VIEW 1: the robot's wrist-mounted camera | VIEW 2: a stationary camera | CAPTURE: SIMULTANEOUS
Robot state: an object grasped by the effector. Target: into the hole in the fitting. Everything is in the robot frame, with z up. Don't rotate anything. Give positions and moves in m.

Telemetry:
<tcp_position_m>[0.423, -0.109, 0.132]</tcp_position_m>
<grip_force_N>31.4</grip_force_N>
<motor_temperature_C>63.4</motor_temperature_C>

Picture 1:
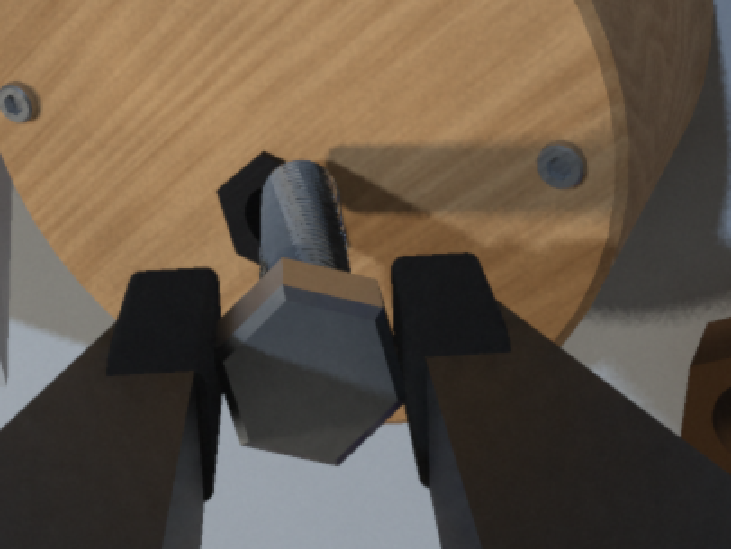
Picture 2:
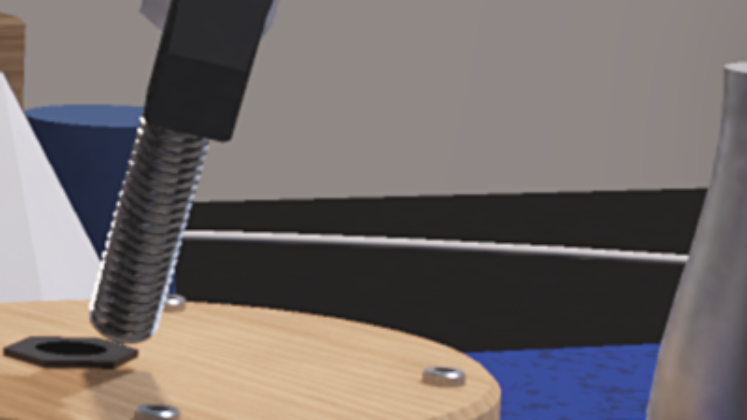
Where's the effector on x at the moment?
0.423

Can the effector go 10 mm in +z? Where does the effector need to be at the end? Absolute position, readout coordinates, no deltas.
[0.423, -0.109, 0.142]

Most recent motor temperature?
63.4 C
